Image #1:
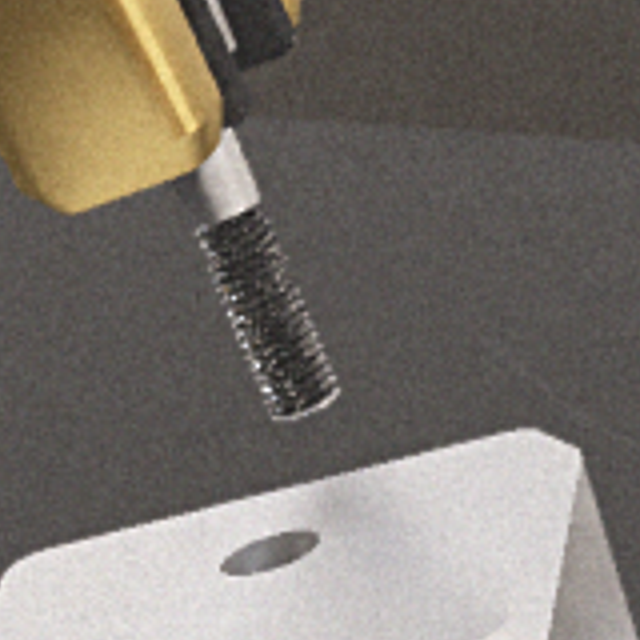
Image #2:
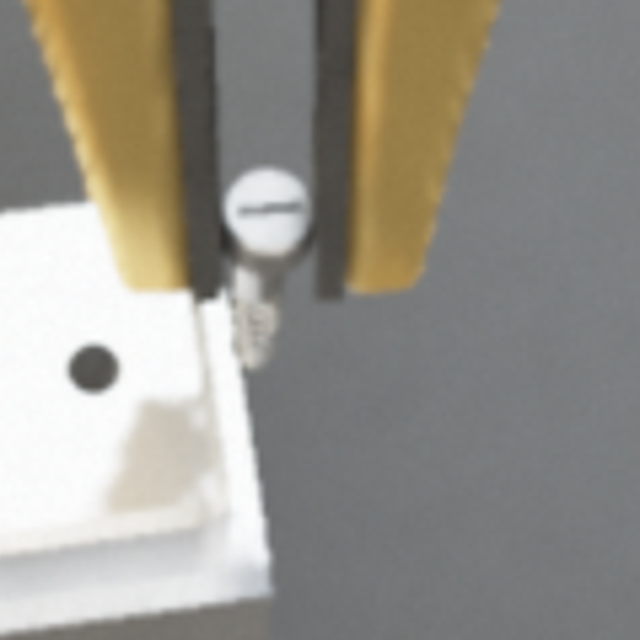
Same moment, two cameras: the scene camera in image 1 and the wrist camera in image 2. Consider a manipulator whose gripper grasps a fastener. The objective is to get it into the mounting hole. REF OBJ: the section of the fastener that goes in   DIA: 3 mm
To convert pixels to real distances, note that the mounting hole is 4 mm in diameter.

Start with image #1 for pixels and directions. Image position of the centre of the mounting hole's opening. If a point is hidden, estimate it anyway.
(270, 553)
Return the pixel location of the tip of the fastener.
(306, 407)
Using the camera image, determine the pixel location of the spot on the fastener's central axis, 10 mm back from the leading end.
(210, 175)
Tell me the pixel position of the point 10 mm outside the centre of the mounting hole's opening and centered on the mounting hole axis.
(191, 312)
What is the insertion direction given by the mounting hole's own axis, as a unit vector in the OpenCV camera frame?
[0.32, 0.88, 0.34]
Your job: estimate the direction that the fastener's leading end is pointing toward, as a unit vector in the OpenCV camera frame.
[0.40, 0.88, 0.25]
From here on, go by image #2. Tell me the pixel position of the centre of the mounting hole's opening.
(93, 369)
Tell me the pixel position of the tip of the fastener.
(250, 349)
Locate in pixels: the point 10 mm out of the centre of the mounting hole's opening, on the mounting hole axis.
(85, 309)
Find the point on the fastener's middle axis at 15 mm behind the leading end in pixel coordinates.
(266, 229)
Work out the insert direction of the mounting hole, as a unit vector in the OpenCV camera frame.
[0.00, 0.15, 0.99]
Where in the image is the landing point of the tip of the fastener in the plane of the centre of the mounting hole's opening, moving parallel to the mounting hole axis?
(250, 359)
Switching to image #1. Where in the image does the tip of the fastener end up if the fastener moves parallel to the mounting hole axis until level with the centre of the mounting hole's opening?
(320, 449)
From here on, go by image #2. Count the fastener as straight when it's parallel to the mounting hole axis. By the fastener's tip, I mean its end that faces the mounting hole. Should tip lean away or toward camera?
away
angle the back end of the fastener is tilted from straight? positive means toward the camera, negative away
-6°
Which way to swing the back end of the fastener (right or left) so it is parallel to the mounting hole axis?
Left
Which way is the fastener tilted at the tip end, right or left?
Left
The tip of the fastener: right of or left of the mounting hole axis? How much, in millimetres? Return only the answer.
Right, 10.5 mm
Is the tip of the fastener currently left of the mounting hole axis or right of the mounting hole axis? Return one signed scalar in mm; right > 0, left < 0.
10.5
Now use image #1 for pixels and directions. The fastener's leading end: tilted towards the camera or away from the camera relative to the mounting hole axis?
Towards
